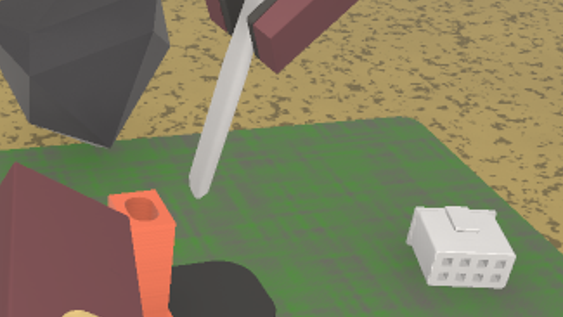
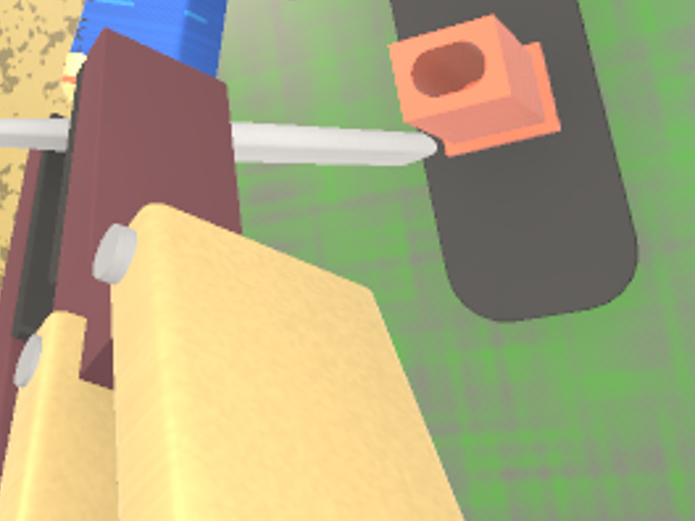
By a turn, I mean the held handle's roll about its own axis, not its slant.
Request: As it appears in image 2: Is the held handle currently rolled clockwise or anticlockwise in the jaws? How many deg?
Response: 21° clockwise

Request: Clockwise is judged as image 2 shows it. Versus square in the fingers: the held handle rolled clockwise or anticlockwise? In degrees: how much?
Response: 21° clockwise

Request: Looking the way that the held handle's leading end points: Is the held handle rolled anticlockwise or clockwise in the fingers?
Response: Clockwise
